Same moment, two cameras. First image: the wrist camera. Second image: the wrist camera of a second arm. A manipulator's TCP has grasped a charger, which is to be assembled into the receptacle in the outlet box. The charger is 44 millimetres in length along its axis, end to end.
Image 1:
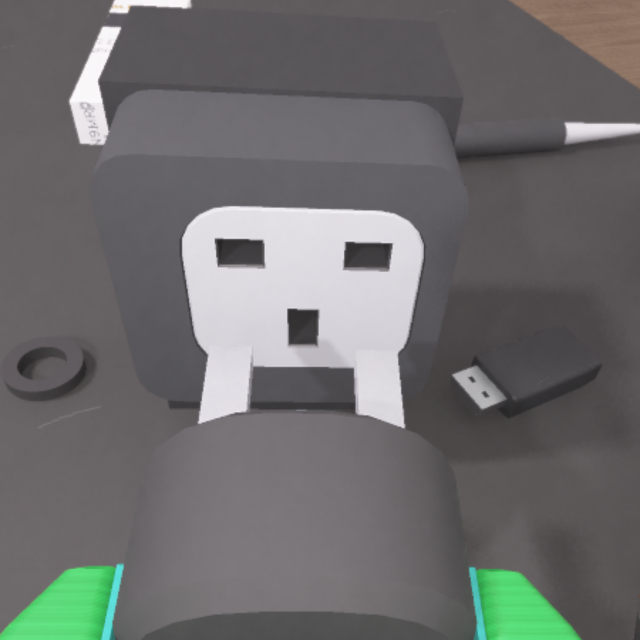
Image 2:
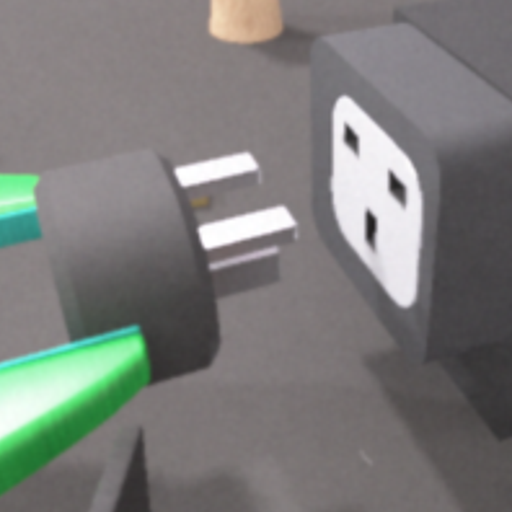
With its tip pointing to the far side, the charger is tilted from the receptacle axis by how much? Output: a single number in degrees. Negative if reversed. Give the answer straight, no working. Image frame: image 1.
-2
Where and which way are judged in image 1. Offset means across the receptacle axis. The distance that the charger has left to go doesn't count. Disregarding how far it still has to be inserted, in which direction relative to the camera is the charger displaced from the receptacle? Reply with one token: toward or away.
away
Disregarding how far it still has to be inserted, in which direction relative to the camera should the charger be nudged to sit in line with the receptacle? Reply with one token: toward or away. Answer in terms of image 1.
toward
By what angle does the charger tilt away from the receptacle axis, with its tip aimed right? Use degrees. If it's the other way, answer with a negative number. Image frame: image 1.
1
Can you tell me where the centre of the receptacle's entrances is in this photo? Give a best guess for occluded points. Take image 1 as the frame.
(303, 298)
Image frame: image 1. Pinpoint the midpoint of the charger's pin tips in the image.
(303, 394)
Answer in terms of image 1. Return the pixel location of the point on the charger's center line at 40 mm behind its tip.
(297, 632)
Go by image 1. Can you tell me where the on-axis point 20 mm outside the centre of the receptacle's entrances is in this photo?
(304, 377)
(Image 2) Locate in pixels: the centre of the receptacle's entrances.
(371, 201)
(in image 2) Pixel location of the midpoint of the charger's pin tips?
(275, 232)
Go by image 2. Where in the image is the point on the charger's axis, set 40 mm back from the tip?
(80, 283)
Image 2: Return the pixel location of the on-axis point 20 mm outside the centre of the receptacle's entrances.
(284, 222)
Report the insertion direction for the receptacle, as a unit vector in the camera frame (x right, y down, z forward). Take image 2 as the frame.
[0.91, -0.22, 0.35]
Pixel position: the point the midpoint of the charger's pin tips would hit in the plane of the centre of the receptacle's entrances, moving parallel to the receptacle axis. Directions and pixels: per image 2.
(371, 209)
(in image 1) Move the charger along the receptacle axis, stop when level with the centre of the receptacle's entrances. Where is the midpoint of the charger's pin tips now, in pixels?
(302, 307)
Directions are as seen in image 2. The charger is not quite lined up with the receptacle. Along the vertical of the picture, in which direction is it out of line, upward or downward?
Downward
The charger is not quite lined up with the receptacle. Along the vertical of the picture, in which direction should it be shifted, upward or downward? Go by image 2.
Upward
